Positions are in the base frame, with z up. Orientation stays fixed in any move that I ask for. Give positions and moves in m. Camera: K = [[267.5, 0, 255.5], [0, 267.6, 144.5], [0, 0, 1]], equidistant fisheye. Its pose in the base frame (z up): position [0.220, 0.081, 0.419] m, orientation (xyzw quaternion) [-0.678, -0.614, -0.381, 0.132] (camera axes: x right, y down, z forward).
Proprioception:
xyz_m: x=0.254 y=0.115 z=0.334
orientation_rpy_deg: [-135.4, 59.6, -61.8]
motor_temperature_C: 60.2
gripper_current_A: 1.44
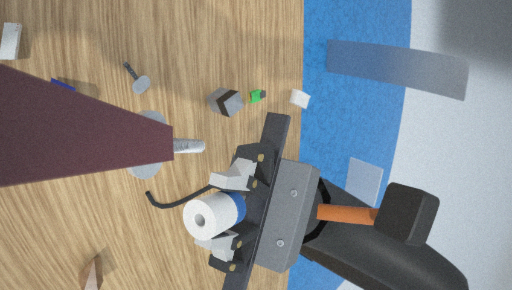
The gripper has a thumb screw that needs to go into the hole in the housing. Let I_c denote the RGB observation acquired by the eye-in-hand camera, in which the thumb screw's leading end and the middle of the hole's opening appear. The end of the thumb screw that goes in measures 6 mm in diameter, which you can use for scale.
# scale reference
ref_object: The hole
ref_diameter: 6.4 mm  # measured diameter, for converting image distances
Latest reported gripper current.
1.44 A
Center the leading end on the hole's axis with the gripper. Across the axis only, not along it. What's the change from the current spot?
x=0.033 y=-0.007 z=0.006
